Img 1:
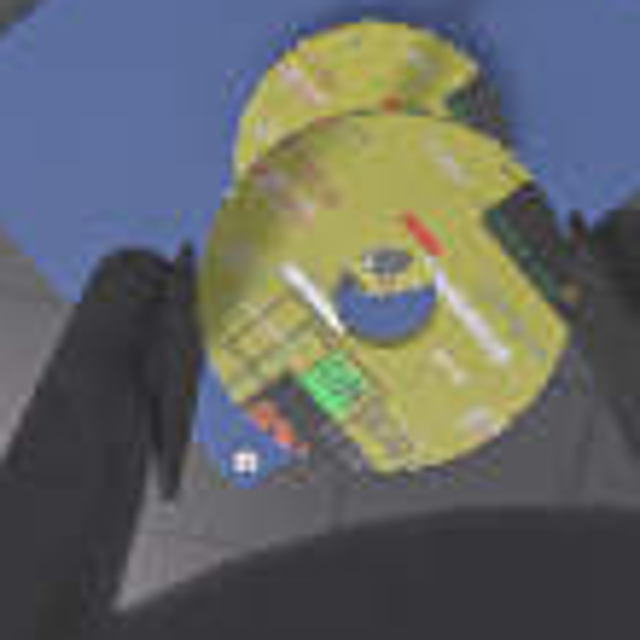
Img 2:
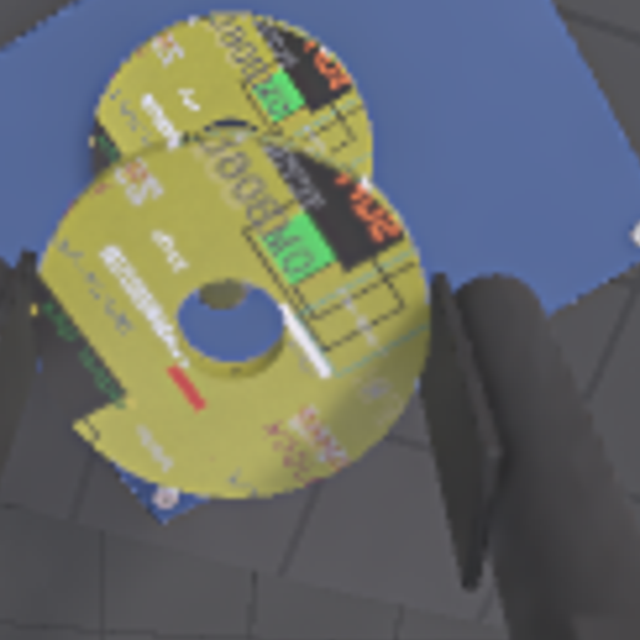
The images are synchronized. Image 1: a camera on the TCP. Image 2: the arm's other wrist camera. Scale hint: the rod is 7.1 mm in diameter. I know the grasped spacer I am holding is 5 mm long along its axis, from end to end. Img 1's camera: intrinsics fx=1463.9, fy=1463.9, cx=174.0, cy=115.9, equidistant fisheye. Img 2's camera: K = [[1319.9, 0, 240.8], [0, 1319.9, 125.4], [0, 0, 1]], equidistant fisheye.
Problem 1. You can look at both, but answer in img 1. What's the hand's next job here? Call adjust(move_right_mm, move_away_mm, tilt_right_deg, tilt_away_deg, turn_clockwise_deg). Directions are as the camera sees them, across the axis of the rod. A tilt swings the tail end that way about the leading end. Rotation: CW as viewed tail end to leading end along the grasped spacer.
adjust(1.6, -1.3, 0, 0, 0)
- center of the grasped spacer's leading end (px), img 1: [384, 287]
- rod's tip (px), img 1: [390, 252]
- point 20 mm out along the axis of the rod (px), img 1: [398, 298]
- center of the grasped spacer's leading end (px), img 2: [231, 313]
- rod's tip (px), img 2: [221, 288]
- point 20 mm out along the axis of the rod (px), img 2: [217, 357]
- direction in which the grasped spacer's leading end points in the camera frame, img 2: [0.02, -0.30, 0.96]
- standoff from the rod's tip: 10.7 mm
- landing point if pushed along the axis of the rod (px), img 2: [233, 278]
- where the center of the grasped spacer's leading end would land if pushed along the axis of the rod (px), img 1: [381, 263]
